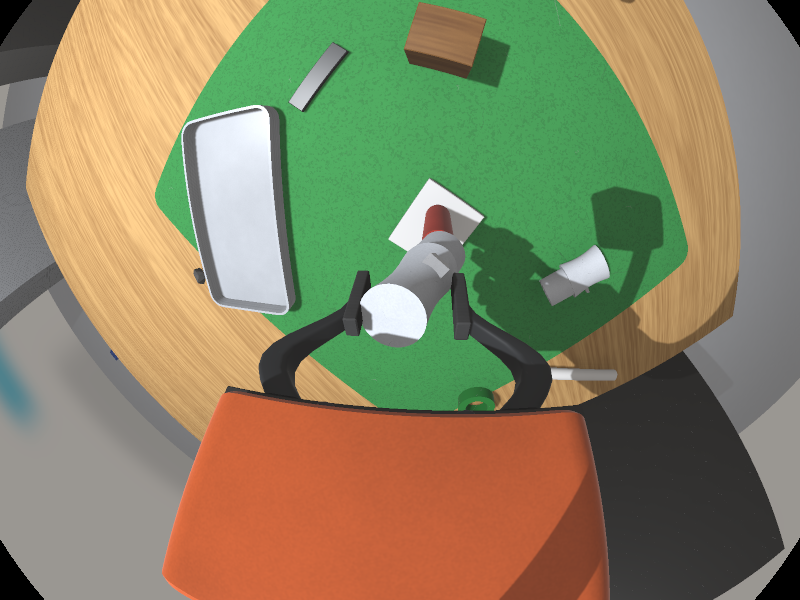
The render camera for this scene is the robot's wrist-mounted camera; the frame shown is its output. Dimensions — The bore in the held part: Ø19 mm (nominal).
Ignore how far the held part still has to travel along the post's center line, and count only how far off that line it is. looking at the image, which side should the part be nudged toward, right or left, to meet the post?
left
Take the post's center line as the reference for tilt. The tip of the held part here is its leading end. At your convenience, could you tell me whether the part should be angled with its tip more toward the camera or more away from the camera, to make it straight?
Away
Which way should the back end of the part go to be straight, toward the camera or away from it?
Toward the camera, by 3°.
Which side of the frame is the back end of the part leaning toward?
Left
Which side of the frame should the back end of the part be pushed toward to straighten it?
Right
